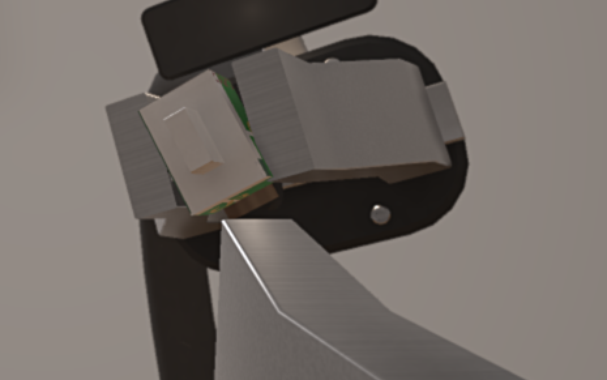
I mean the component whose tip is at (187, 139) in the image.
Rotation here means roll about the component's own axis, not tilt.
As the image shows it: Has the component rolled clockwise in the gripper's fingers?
no

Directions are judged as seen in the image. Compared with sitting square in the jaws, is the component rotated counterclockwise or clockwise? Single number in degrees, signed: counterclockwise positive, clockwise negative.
11.8
